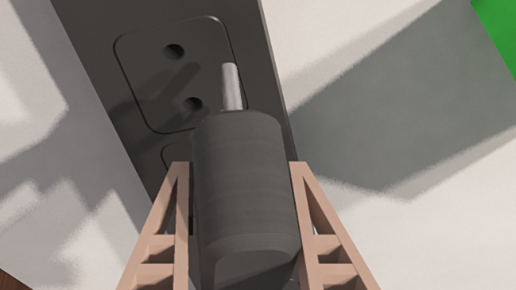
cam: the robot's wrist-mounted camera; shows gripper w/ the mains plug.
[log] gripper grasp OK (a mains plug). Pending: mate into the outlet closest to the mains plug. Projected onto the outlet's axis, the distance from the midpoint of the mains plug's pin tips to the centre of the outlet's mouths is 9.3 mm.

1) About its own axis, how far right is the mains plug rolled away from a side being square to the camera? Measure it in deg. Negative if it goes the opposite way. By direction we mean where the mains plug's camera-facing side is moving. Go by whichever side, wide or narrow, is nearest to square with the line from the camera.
6.8
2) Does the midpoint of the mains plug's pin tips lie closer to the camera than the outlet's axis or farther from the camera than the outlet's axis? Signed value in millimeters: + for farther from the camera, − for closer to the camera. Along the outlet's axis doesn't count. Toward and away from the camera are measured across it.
-3.6
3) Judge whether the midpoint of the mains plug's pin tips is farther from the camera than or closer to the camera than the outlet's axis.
closer
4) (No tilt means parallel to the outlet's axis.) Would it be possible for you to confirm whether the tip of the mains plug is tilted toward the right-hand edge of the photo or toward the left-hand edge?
It is tilted toward the left-hand edge.
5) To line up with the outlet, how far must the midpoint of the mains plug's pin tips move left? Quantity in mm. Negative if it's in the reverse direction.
11.1
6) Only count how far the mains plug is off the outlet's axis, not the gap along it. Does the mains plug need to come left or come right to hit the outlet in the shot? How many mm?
Left, 11.1 mm
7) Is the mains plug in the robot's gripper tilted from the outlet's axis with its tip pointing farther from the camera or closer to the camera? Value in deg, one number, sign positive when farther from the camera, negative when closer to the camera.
-11.8
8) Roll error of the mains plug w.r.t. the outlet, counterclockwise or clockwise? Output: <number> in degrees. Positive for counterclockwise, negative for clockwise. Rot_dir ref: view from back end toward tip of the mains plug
-14.9
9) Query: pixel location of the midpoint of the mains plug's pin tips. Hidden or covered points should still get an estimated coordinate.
(226, 90)
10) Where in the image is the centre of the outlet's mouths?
(183, 79)
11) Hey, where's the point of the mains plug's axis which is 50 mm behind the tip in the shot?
(249, 276)
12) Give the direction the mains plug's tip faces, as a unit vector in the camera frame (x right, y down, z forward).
[-0.08, -0.83, 0.56]
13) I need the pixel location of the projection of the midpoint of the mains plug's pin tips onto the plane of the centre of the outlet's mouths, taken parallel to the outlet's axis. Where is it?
(224, 67)
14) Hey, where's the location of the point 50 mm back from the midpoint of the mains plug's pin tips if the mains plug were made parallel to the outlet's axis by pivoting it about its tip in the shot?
(237, 253)
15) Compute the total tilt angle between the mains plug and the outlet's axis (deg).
12.2°
